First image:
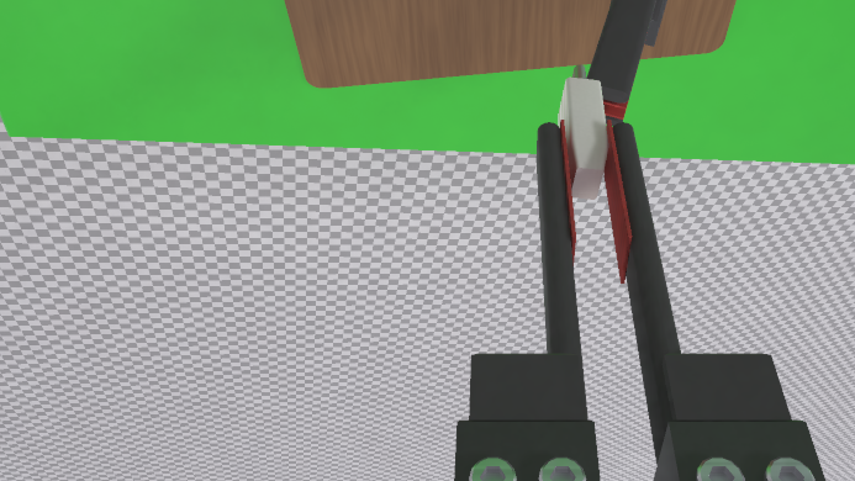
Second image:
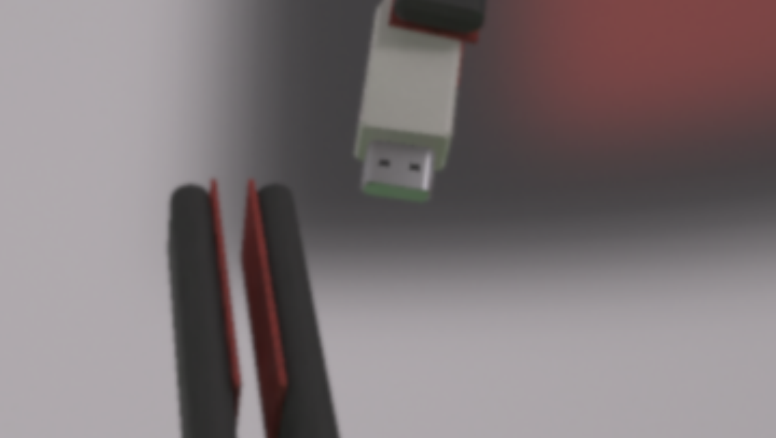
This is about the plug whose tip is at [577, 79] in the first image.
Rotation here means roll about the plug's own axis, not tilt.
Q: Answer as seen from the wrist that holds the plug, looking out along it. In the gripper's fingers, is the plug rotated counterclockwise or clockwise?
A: clockwise
